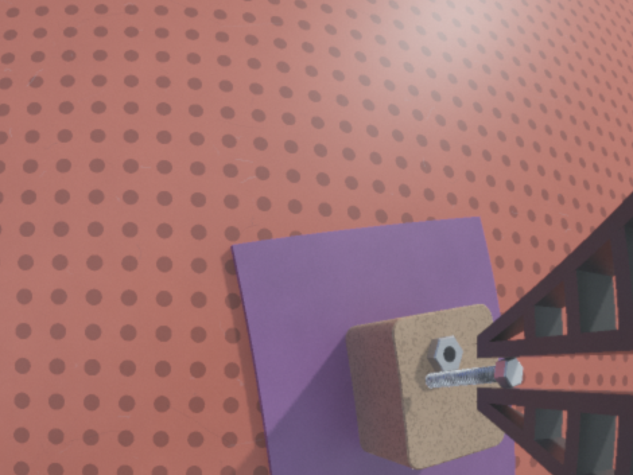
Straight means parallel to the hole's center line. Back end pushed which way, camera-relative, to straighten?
Toward the camera.
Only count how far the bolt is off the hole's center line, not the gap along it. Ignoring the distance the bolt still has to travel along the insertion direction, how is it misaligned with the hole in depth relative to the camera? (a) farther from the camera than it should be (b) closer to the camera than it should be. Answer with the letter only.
b
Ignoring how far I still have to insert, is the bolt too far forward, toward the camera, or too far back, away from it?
It's too far forward.
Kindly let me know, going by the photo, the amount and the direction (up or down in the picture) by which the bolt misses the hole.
Down, 7.2 mm
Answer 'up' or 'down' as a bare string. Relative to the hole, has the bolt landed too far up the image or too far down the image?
down
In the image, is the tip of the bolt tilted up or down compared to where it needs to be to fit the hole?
down
